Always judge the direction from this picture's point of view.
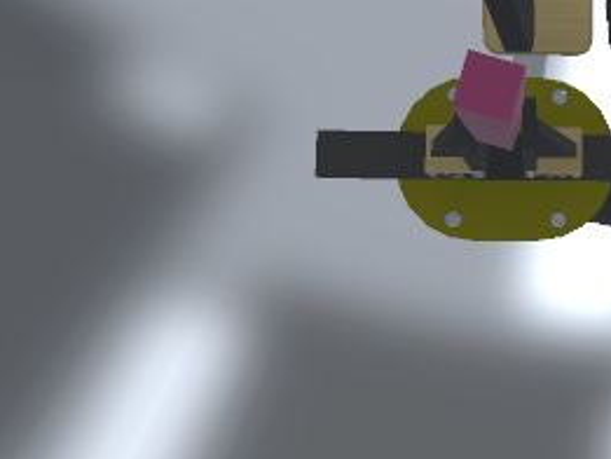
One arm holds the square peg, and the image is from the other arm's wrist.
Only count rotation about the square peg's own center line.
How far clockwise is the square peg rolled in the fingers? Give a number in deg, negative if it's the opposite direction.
15.0
